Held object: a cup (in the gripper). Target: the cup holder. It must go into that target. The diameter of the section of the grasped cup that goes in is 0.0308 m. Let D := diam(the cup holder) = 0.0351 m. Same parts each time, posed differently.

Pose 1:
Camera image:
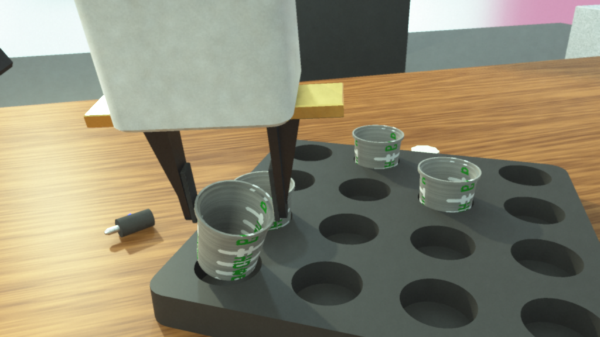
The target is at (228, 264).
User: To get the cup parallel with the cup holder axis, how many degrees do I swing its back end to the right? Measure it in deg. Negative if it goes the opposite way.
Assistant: -9

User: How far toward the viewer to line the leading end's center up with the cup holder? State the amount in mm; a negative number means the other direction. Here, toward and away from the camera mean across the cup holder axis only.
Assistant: 0.1
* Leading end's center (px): (227, 256)
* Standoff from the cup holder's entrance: 5.0 mm

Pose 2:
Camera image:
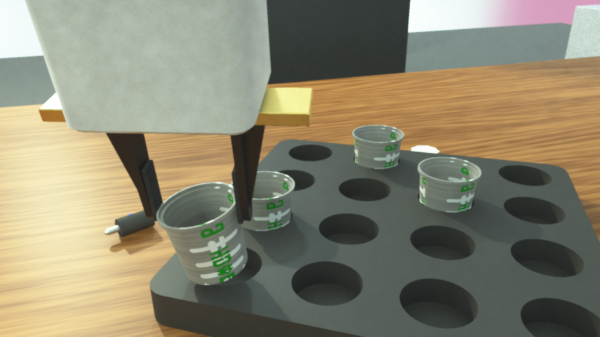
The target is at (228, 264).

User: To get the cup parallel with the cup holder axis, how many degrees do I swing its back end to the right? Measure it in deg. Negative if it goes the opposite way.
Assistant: 10

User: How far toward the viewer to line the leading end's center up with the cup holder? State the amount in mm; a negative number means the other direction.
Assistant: -8.6
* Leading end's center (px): (217, 263)
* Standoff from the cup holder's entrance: 7.5 mm

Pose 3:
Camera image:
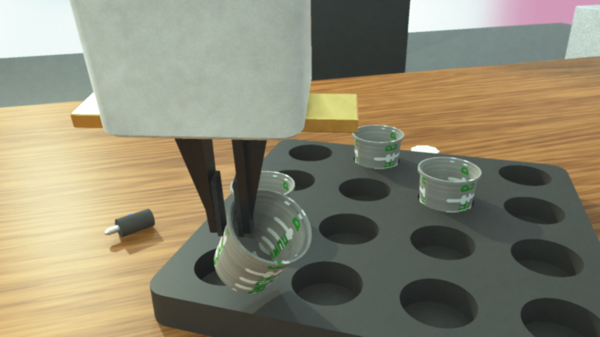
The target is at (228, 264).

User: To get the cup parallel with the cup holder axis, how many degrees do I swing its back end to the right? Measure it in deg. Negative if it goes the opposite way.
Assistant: -20

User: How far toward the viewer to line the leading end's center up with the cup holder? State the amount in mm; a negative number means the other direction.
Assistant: -16.9
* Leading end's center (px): (245, 263)
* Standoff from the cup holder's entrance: 11.2 mm

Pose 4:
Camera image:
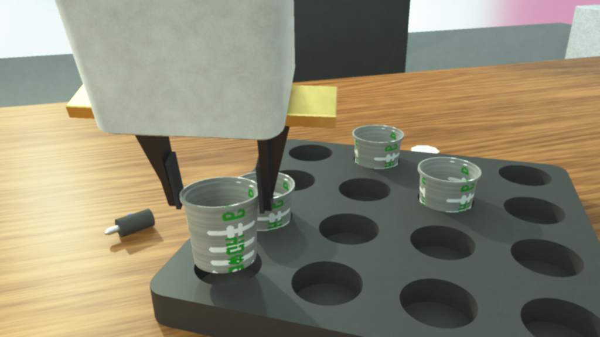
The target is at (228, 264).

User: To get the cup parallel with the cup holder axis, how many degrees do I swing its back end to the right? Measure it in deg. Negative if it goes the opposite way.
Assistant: -1

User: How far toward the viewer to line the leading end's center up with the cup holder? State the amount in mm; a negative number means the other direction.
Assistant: -6.1
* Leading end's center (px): (225, 256)
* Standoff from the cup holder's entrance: 9.2 mm

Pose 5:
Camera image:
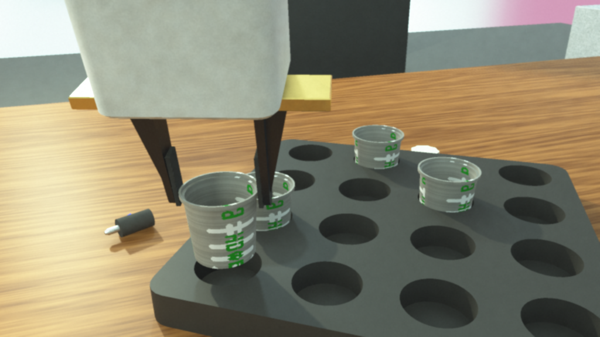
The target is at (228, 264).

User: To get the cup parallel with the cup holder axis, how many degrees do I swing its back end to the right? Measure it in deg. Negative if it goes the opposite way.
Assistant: 0

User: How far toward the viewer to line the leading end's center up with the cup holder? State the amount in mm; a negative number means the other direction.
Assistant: -1.9
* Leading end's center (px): (225, 250)
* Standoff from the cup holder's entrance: 10.0 mm

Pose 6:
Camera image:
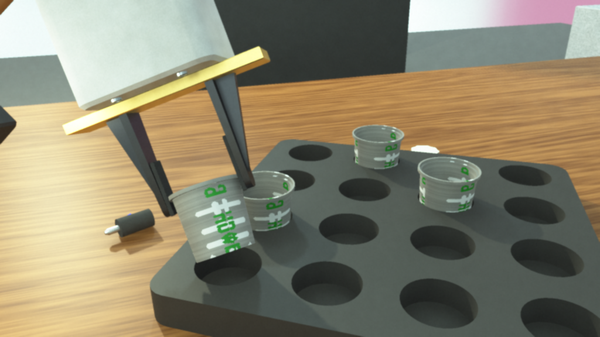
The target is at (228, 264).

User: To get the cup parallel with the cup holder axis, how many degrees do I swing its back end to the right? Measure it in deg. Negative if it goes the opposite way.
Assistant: 13

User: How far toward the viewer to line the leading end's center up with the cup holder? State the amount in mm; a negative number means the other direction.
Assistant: -2.3
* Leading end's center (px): (226, 252)
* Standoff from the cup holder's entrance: 9.0 mm

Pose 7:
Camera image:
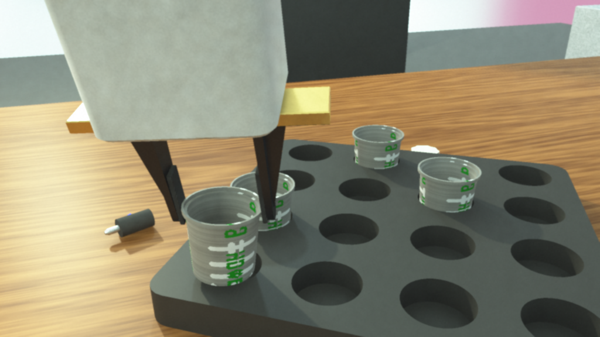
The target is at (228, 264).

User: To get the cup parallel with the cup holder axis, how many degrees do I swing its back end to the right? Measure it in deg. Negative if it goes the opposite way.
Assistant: -3

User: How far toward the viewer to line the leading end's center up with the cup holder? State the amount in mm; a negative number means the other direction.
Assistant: -7.1
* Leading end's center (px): (224, 266)
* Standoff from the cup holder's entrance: 3.9 mm

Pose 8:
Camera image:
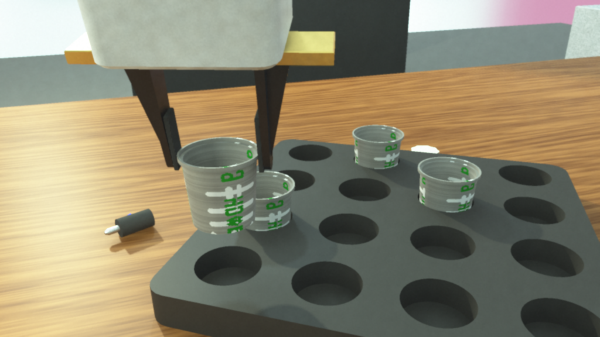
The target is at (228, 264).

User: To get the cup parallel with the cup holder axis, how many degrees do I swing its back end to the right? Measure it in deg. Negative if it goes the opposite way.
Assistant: 0

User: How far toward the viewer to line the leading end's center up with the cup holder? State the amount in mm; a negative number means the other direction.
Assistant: 0.0
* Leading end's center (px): (224, 217)
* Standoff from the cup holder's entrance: 28.0 mm
